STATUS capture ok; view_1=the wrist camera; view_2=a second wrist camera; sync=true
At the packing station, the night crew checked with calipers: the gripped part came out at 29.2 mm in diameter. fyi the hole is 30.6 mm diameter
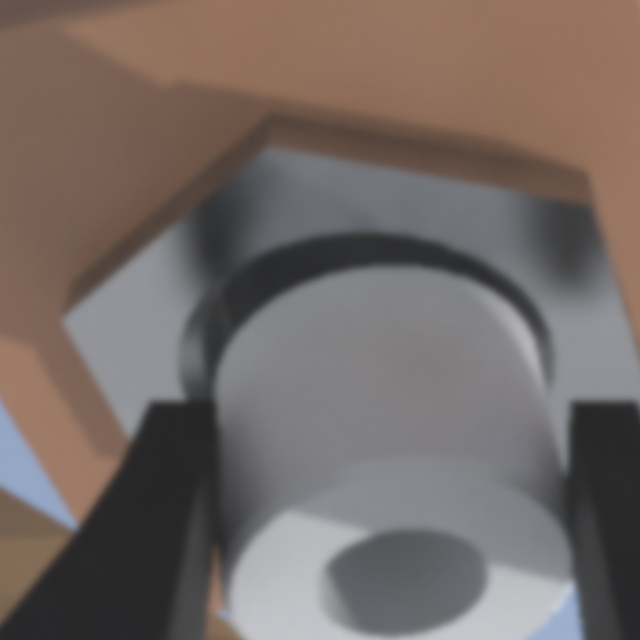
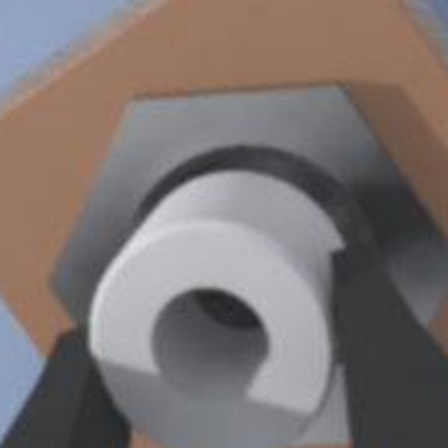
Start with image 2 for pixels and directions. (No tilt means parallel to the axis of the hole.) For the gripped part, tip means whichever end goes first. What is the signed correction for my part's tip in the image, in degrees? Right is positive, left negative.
-5°
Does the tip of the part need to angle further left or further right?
Further left
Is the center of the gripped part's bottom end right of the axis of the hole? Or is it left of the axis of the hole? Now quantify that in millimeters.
1 mm left
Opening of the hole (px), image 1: (366, 370)
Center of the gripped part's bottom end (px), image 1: (378, 383)
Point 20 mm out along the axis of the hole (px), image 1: (363, 559)
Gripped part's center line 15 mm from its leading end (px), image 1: (395, 523)
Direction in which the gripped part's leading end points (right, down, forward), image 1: [-0.10, -0.55, 0.83]
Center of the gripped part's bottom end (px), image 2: (241, 279)
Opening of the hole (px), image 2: (249, 271)
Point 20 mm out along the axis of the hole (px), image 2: (238, 330)
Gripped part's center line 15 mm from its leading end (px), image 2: (219, 325)
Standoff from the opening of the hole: 2 mm
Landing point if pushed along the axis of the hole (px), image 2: (242, 275)
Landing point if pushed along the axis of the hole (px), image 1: (378, 369)
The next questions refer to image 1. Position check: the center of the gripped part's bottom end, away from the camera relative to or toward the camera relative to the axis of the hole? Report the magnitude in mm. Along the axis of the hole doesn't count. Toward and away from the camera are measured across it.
0 mm
